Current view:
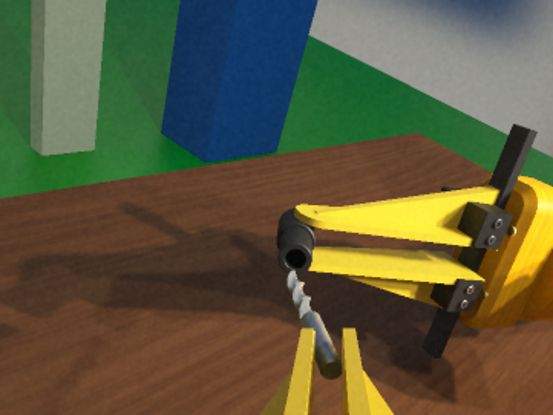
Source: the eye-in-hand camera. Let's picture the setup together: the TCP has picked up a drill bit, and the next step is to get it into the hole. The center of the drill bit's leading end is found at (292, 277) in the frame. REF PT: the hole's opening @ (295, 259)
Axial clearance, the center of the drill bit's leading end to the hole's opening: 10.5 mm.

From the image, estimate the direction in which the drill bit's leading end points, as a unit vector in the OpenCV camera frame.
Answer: [-0.17, -0.40, 0.90]
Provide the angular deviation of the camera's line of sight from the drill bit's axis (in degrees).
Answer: 20°
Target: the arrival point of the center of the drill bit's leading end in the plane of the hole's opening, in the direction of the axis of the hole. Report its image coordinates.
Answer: (292, 266)
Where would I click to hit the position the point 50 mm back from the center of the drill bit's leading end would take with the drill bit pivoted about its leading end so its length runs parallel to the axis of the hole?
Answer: (289, 347)
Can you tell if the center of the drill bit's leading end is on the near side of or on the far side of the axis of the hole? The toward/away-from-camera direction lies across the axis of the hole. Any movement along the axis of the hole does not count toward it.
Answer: far side
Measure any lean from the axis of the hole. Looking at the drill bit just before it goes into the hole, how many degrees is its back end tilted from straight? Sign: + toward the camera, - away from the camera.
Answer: +5°
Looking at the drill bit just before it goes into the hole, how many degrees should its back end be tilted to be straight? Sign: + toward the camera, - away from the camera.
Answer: -5°
